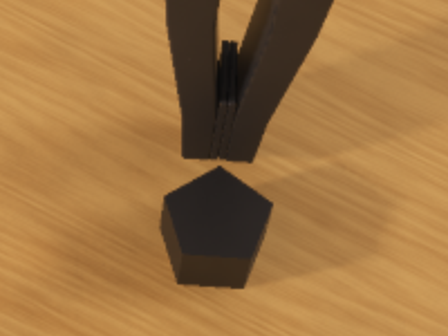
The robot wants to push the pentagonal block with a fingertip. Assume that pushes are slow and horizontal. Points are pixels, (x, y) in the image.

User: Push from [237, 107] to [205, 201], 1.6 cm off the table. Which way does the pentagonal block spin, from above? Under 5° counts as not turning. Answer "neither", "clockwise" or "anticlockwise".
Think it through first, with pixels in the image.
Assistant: In the image, it goes mostly down.
The center of mass is at [215, 231]. Projected to the push's height, it's at [216, 223].
The push's line passes left of the center of mass.
Pushing down, left of the center of mass, turns it counterclockwise.
Answer: anticlockwise
